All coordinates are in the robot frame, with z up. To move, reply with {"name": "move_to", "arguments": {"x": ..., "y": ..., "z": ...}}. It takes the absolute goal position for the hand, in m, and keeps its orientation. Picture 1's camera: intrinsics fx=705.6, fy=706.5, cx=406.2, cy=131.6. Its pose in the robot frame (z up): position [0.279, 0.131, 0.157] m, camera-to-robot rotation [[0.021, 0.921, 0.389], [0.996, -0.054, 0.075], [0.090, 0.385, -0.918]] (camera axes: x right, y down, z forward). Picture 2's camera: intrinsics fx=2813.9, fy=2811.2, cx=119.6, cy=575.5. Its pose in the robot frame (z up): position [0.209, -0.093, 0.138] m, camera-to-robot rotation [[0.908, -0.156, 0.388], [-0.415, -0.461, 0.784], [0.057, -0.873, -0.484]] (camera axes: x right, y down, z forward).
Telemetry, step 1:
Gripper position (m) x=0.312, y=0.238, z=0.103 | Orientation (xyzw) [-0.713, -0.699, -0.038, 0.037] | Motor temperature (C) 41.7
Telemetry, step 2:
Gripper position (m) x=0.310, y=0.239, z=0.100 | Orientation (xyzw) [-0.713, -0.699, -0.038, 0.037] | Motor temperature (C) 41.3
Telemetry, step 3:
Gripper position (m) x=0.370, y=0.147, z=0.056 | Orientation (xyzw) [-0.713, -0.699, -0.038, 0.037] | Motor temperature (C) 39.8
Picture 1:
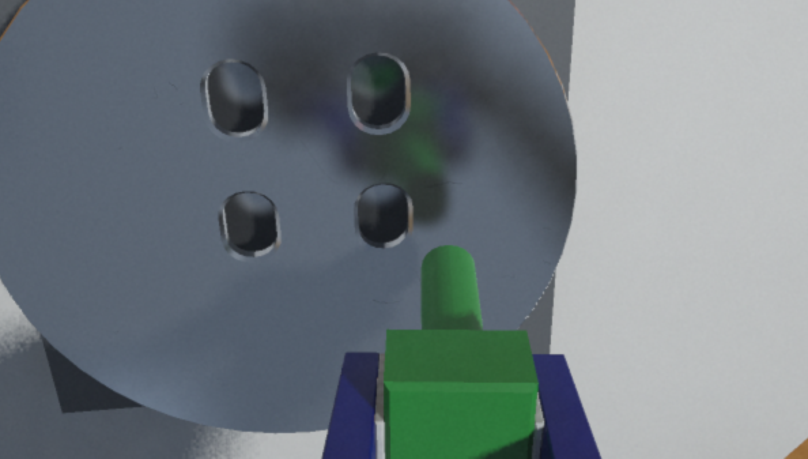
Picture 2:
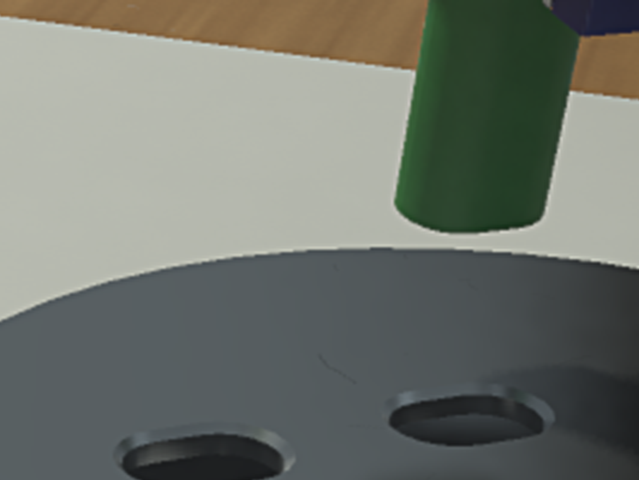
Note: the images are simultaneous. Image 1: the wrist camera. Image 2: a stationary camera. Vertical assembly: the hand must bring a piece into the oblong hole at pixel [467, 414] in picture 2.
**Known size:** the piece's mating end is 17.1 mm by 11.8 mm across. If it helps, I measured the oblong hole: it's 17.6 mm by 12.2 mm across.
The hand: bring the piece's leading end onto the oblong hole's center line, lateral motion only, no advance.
{"name": "move_to", "arguments": {"x": 0.365, "y": 0.134, "z": 0.056}}
